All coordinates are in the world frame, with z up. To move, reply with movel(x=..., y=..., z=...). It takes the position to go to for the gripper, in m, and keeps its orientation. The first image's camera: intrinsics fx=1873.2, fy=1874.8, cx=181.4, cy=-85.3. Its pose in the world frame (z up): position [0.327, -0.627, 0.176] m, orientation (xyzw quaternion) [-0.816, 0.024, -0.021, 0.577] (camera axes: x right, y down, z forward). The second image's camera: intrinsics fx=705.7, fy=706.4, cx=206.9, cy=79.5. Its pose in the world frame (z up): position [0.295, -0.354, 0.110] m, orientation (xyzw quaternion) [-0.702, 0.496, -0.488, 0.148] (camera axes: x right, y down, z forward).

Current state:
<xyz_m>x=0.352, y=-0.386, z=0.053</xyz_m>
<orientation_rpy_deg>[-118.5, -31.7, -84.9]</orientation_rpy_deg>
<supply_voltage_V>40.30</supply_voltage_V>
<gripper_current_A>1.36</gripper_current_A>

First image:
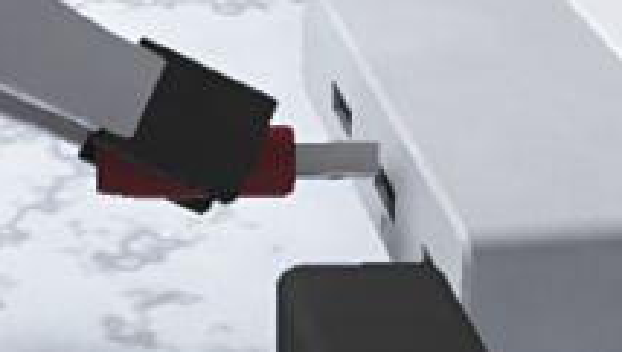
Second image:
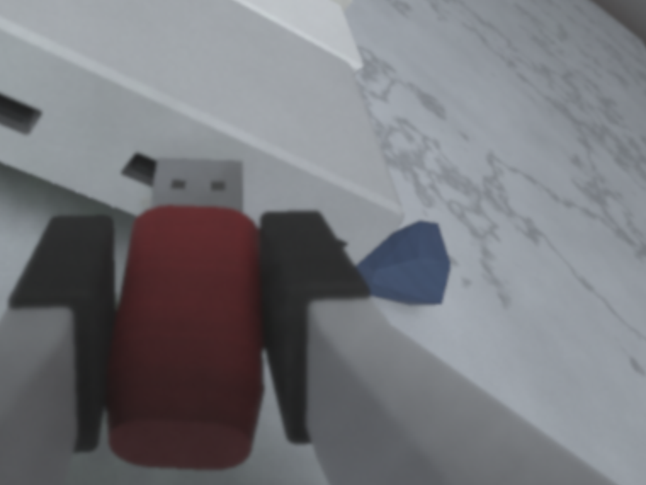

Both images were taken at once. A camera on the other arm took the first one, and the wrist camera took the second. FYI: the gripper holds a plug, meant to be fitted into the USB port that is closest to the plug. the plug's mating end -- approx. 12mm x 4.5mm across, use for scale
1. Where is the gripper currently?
x=0.352, y=-0.386, z=0.053
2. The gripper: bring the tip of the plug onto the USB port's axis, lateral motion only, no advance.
movel(x=0.352, y=-0.384, z=0.047)
